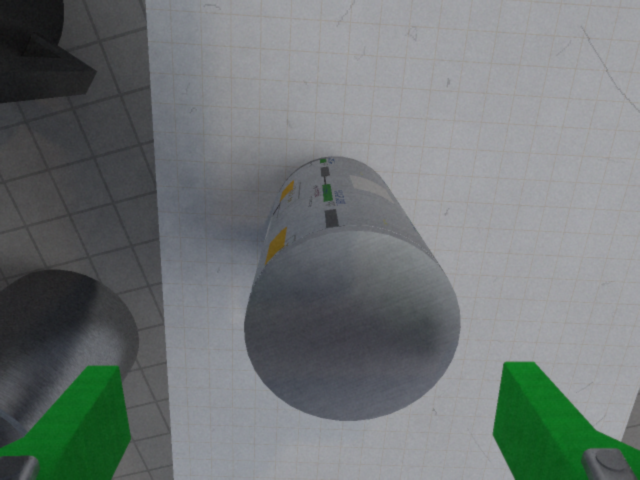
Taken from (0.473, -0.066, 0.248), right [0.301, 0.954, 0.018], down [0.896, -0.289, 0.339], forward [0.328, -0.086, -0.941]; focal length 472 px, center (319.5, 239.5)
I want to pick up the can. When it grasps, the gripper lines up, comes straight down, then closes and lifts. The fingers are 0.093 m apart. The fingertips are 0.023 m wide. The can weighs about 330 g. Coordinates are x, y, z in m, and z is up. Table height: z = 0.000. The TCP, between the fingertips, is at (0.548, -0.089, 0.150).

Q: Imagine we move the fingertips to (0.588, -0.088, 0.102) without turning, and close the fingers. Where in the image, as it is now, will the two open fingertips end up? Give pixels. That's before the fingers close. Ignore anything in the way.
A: (222, 400) and (471, 398)

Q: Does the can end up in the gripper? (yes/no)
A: no
